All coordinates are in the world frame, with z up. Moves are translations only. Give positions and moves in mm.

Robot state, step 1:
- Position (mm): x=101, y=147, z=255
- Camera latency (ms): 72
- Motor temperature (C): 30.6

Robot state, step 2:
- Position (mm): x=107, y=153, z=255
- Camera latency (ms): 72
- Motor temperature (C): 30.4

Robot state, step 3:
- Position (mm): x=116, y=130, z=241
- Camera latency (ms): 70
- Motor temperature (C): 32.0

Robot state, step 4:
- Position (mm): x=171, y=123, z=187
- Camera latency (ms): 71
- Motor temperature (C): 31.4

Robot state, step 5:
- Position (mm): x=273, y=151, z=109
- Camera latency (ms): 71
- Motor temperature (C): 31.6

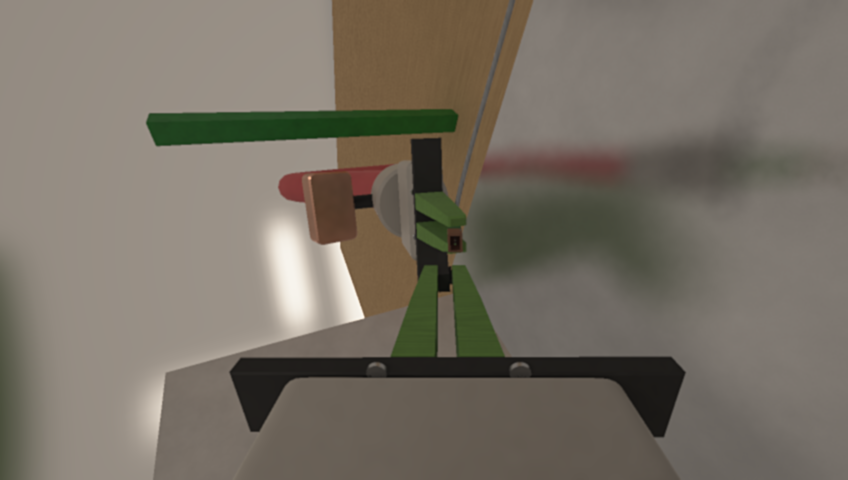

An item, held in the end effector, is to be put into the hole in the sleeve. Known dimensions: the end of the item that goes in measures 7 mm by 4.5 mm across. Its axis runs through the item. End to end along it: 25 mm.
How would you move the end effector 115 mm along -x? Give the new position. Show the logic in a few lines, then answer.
Now at x=273, y=151, z=109
Move by x=-115, y=0, z=0
x: 273 - 115 = 158
y: 151 + 0 = 151
z: 109 + 0 = 109
So: x=158, y=151, z=109
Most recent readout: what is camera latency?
71 ms
